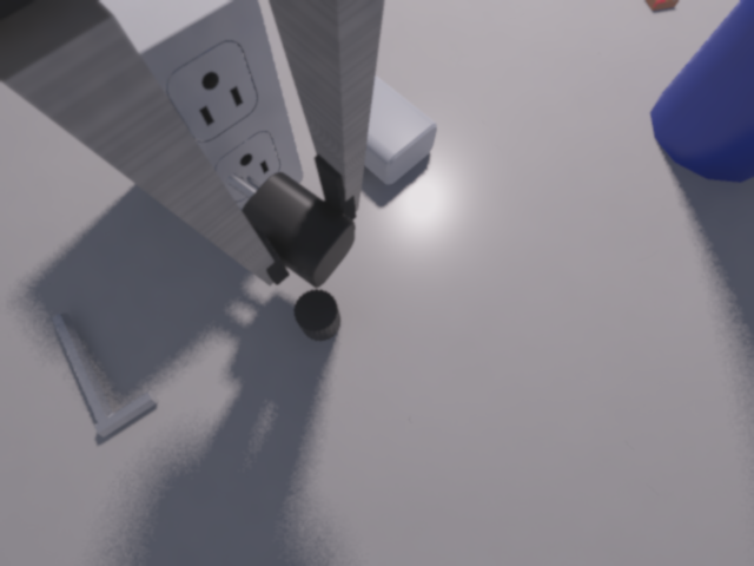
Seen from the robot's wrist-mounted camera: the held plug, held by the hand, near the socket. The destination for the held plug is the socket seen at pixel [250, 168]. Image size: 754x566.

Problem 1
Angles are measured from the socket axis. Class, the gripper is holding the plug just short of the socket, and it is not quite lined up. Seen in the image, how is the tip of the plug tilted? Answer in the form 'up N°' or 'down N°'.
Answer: down 9.1°

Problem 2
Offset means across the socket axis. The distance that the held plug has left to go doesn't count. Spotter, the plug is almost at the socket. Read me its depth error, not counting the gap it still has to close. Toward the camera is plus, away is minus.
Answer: +14.5 mm

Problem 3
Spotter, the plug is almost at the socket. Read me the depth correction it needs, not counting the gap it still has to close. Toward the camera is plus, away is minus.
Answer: -14.5 mm

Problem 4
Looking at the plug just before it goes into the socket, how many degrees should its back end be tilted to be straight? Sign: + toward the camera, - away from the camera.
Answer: +7.7°

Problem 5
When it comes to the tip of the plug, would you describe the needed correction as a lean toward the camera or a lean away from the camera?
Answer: Away

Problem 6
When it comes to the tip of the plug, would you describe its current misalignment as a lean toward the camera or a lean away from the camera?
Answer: Toward
